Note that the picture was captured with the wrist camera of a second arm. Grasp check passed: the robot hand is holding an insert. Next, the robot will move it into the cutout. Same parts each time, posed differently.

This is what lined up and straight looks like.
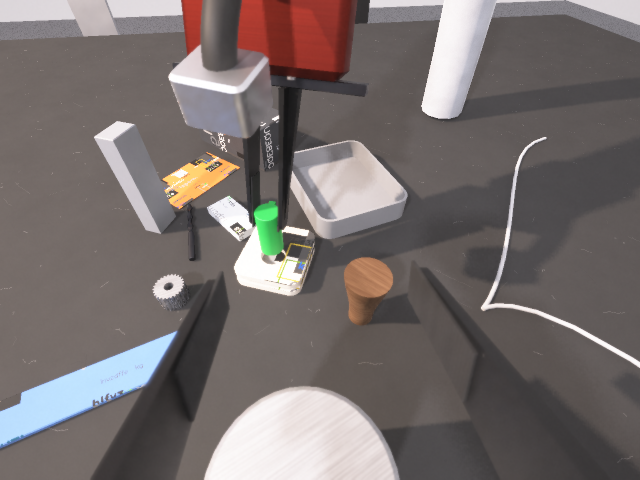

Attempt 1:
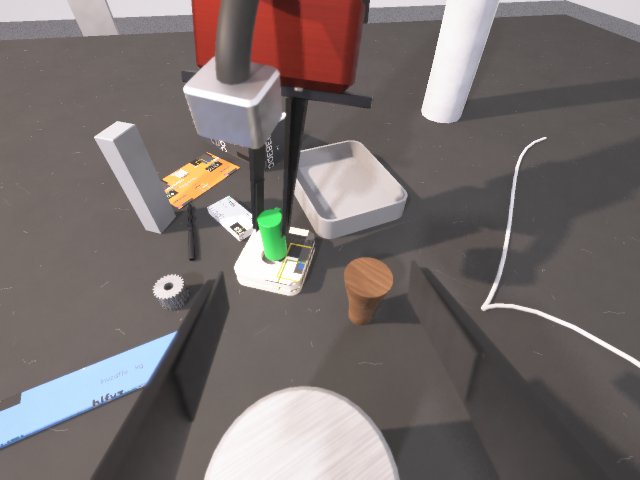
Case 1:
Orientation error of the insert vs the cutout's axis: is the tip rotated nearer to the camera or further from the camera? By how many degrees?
0 degrees
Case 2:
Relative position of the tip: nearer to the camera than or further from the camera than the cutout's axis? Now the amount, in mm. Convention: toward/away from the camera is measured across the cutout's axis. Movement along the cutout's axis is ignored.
Nearer, 1 mm
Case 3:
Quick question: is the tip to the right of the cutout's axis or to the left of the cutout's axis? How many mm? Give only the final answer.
Right, 2 mm
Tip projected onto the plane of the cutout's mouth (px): (276, 255)
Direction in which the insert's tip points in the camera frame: [0.01, 0.67, 0.75]
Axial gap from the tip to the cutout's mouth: 4 mm

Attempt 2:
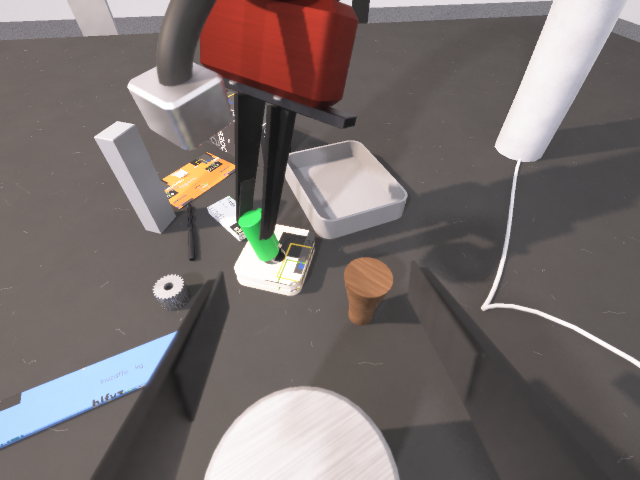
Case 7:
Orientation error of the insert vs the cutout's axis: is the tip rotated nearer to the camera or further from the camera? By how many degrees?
Nearer, 6 degrees
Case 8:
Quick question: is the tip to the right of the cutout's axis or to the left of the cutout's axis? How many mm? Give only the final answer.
Left, 4 mm
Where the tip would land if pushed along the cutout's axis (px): (268, 255)
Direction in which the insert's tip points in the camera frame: [0.24, 0.69, 0.68]
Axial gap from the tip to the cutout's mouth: 3 mm

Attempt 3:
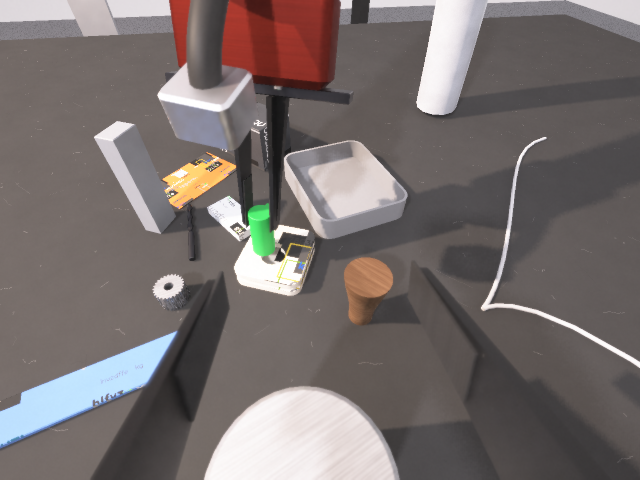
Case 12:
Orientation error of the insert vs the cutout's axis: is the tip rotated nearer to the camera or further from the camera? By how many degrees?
Nearer, 3 degrees
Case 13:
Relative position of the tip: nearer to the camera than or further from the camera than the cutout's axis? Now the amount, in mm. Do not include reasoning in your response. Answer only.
Further, 6 mm
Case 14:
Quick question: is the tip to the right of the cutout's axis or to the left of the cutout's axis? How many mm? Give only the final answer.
Left, 7 mm
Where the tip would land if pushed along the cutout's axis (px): (264, 250)
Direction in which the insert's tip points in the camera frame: [-0.04, 0.72, 0.69]
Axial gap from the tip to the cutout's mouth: 2 mm

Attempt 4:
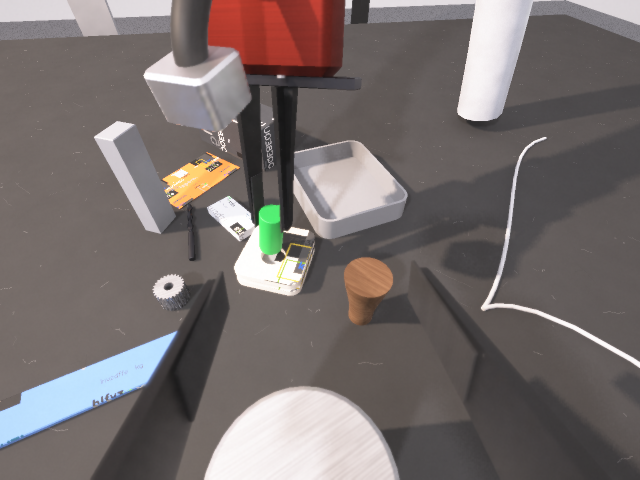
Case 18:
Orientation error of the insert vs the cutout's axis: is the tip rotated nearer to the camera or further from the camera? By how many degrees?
Further, 5 degrees
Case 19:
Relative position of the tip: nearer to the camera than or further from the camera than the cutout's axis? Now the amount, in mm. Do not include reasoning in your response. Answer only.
Further, 3 mm
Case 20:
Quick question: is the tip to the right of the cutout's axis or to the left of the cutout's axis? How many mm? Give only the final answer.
Left, 1 mm
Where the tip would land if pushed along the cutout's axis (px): (271, 252)
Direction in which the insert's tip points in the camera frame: [-0.15, 0.61, 0.78]
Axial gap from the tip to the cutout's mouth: 8 mm

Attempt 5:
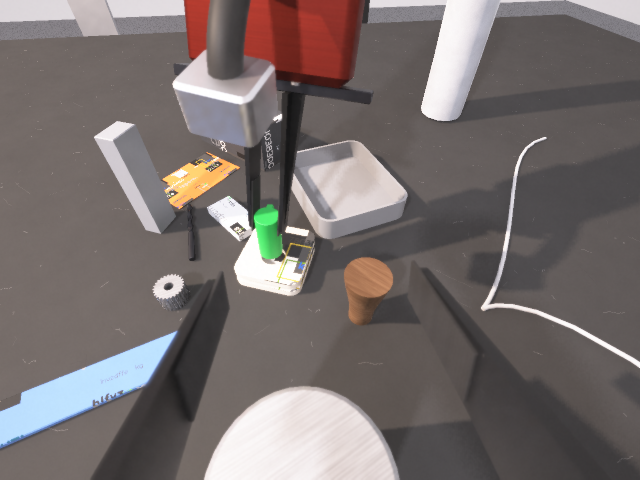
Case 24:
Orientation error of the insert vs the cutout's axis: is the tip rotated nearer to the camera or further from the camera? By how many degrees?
Further, 1 degree
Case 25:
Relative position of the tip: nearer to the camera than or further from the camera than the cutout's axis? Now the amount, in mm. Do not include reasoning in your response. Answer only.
Nearer, 3 mm
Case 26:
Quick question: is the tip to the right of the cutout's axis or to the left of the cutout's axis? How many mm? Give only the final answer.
Left, 1 mm
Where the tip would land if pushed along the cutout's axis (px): (272, 257)
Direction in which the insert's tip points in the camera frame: [-0.04, 0.66, 0.75]
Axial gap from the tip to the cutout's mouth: 9 mm

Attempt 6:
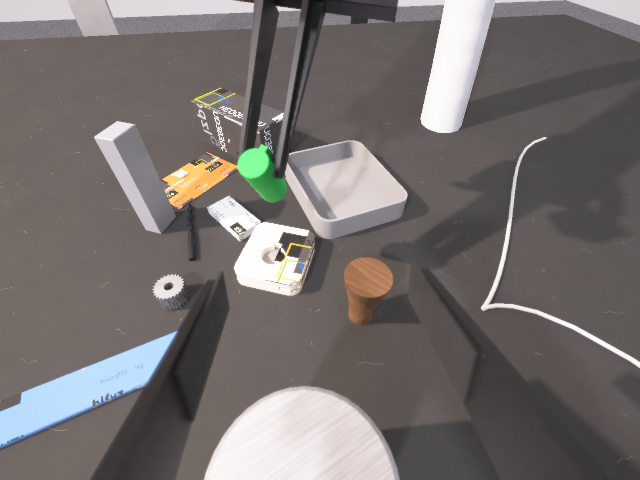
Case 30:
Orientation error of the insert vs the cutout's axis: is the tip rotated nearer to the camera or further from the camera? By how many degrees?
Further, 26 degrees
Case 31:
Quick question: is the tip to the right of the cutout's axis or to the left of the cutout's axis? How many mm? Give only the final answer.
Right, 7 mm
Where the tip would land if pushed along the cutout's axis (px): (281, 253)
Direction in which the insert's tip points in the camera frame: [0.16, 0.24, 0.96]
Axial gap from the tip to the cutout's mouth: 67 mm

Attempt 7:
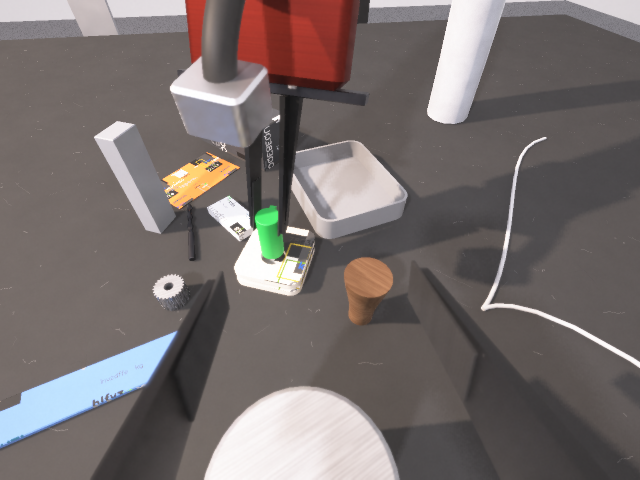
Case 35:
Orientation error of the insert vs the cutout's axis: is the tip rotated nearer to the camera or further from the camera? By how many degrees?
0 degrees
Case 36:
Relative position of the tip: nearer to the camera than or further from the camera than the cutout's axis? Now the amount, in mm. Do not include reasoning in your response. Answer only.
0 mm
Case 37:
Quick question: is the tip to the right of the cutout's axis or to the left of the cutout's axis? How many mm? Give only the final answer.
0 mm
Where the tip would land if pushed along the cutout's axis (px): (273, 254)
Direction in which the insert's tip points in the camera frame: [-0.01, 0.67, 0.74]
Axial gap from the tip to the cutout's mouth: 5 mm
